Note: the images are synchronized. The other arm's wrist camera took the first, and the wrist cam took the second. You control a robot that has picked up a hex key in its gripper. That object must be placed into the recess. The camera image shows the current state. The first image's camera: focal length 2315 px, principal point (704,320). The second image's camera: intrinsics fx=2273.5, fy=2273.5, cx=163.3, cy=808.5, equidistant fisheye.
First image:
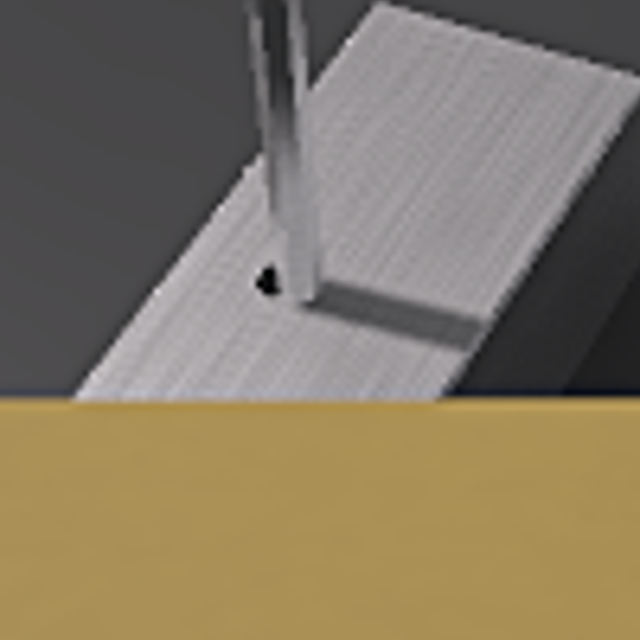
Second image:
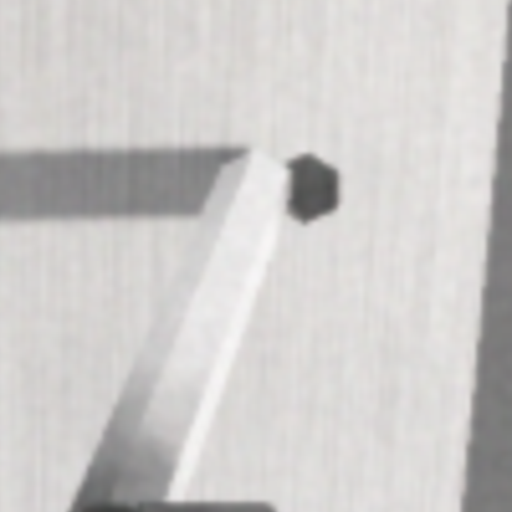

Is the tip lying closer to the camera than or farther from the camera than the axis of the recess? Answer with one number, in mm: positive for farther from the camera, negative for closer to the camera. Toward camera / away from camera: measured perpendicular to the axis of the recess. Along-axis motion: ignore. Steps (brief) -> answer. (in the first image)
The first image: tip at (302,288), recess at (278,280)
The second image: tip at (256,183), recess at (305,188)
Let g be the gap along the axis, d the offset away from the first image's camera, and s the offset to the right in the first image
s ≈ 2.4 mm
In the first image it looks -1.6 mm out along the axis: 0.68 g + 0.74 d = -1.6
In the second image it looks -3.5 mm across the axis (right is positive): 0.64 d - 0.77 s = -3.5
Solving: g = 0.5 mm, d = -2.6 mm
So: -2.6

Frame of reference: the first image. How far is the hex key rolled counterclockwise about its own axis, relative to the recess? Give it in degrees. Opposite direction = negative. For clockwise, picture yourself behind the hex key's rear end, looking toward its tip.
2

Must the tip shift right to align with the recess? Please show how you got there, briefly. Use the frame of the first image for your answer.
Tip at (302,288), recess at (278,280)
Gap along the axis ≈ 0.4 mm
Pushed straight in, it lands at (302,291)
Its miss has a component of 20.8 px right
Scale that way ≈ 8.72 px/mm
Offset = 20.8 / 8.72 = 2.4 mm
So: no

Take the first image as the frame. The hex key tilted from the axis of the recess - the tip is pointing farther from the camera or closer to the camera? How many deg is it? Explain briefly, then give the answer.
Tip at (302,288)
30 mm back along its center line: (284,108)
If it were straight, that would be at (252,104)
The difference has a component of 10.1 px closer to the camera
At about 6.55 px/mm, that's 10.1 / 6.55 = 1.5 mm
Its rear end leans asin(1.5 / 30) = 3° that way, so its tip points farther from the camera
So: farther, 3 degrees

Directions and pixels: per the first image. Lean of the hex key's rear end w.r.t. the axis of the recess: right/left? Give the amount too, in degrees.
right, 6 degrees

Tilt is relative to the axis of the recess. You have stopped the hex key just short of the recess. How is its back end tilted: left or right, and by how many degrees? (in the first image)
Right, 6°
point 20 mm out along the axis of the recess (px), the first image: (244,161)
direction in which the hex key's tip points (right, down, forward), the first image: [-0.07, 0.62, 0.78]
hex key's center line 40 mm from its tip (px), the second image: (156,430)
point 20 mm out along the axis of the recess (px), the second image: (305,290)
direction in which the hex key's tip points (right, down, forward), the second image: [0.17, -0.58, 0.80]
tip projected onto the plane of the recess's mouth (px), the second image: (256,181)

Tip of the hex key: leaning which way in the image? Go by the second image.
Right

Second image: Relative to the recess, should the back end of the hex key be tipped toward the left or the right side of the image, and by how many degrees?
Toward the right side, 6 degrees
